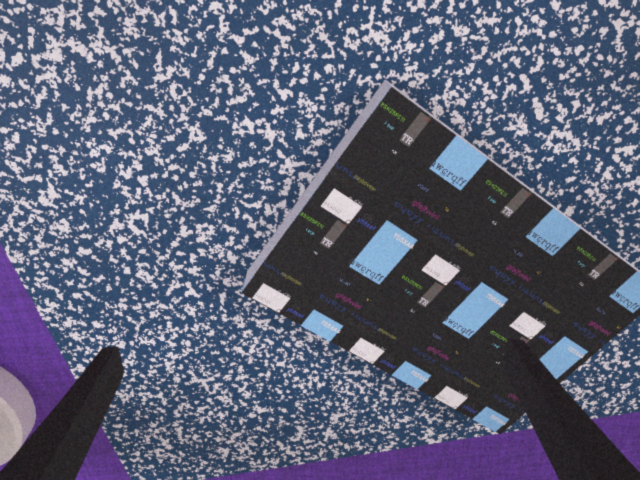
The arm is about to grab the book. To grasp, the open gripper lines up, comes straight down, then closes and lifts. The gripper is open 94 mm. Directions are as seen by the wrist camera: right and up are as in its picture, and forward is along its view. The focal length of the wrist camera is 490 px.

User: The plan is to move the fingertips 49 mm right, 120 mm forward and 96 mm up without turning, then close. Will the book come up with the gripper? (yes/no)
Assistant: no

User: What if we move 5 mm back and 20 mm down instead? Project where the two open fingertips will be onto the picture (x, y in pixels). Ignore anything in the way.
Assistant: [113, 448] and [511, 439]

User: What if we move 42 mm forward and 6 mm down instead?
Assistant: [173, 346] and [456, 341]
